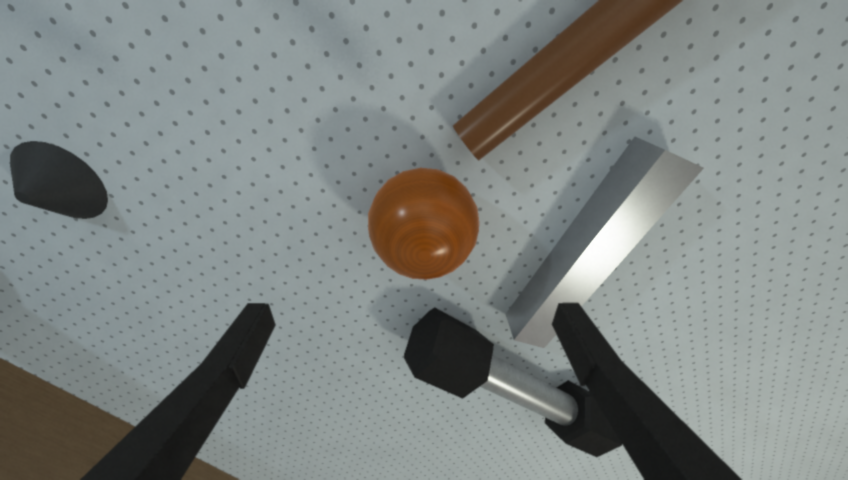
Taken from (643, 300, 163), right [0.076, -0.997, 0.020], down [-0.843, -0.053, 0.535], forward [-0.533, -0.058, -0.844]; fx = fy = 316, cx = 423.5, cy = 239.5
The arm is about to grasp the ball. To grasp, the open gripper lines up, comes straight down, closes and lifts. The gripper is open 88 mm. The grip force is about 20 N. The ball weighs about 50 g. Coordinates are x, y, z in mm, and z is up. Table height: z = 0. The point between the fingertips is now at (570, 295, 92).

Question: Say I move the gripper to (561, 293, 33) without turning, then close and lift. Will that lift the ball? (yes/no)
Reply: yes

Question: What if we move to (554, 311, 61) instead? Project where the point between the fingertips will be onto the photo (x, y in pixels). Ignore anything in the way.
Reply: (375, 286)

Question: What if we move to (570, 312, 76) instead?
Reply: (367, 278)
